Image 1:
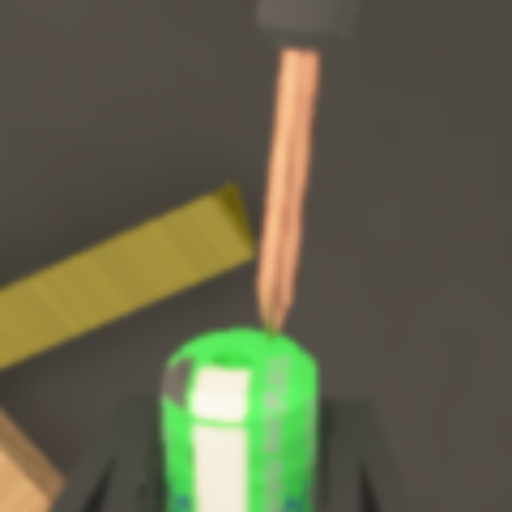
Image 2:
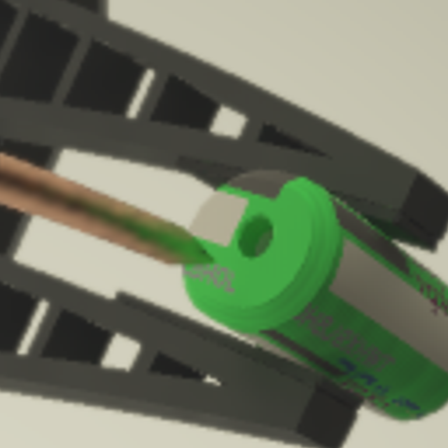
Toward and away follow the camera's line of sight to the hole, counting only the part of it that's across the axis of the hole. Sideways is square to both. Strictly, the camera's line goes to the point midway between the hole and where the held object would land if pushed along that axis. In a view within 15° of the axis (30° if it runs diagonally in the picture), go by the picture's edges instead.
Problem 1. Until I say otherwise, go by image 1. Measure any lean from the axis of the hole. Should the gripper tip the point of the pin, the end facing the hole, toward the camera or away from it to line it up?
Away from it
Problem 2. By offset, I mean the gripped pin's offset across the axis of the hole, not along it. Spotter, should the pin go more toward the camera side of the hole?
No
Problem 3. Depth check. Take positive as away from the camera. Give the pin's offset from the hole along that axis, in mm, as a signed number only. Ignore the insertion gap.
-1
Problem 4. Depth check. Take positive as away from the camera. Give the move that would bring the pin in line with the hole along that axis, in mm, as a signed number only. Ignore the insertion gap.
+1
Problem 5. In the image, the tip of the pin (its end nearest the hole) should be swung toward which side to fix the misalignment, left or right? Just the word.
right
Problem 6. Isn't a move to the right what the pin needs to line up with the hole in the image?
No
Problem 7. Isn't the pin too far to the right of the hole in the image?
Yes
